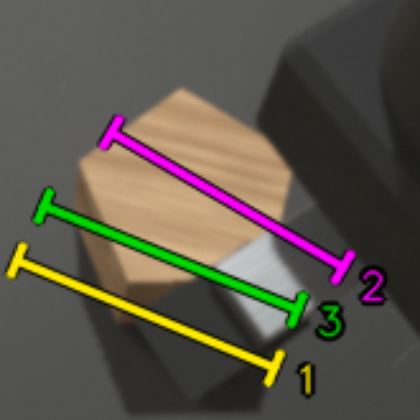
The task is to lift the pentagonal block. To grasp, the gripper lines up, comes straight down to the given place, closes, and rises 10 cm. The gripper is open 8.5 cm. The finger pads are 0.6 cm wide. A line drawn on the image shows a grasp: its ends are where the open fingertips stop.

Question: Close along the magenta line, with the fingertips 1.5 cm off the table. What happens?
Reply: It's held firmly, and lifts cleanly.
